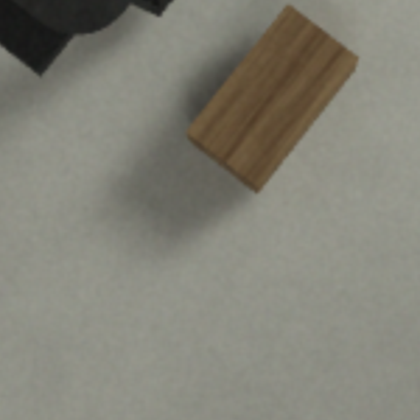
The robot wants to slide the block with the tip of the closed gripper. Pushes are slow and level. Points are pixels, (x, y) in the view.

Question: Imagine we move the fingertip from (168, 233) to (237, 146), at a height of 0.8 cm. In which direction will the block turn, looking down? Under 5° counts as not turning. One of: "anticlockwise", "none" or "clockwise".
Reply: none
